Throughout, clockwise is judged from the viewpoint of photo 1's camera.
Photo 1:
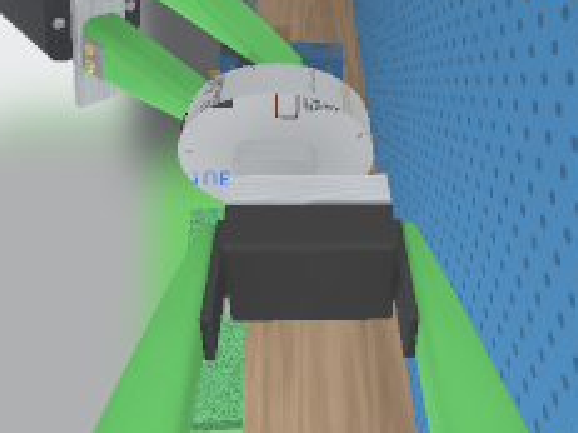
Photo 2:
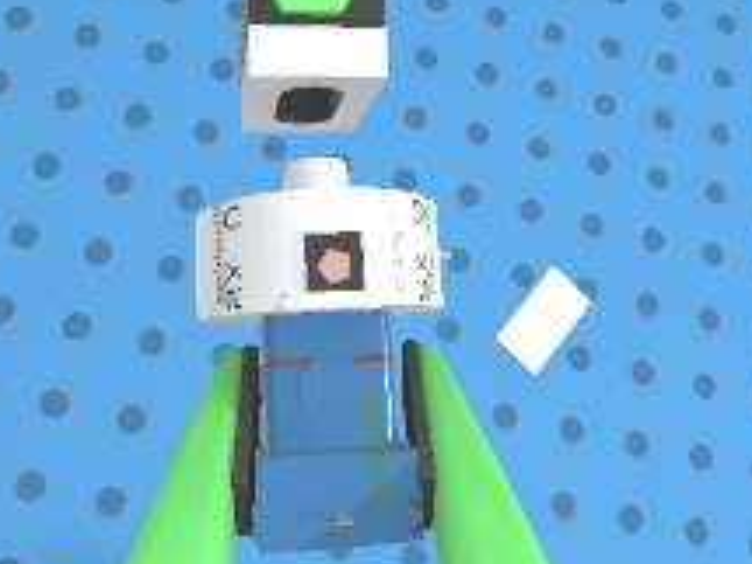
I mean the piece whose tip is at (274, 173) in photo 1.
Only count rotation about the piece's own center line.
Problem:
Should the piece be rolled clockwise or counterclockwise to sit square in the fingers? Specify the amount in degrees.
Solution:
clockwise, 5.7 degrees
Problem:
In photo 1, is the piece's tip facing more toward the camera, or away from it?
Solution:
toward
